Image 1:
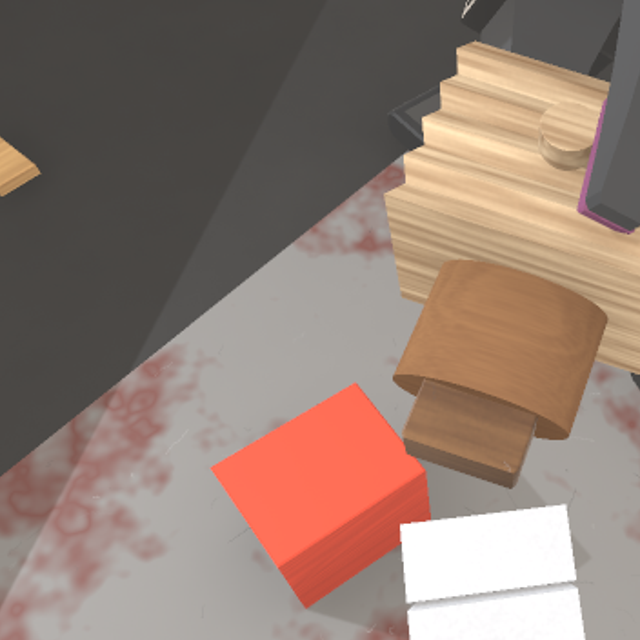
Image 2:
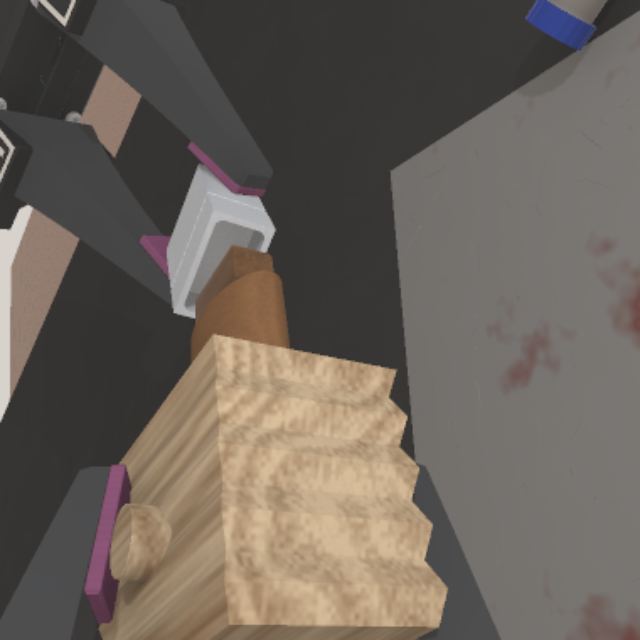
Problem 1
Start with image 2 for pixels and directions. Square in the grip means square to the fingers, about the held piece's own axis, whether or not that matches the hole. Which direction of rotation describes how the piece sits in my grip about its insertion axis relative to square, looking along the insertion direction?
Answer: Clockwise
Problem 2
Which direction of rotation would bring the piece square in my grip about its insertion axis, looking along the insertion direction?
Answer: Counterclockwise
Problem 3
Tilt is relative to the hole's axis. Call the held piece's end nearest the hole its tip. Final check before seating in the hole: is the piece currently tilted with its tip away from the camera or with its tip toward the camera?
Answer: It is tilted with its tip 25° toward the camera.
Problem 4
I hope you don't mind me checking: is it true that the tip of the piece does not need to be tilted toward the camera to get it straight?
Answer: Yes
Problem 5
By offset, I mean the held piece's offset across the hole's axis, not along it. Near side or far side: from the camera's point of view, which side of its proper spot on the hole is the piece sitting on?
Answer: Near side
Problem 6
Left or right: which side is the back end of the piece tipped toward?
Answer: Left
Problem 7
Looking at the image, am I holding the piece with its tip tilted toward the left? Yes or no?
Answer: No
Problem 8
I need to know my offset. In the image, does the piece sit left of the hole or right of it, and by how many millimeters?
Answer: Right of it, 1.2 mm
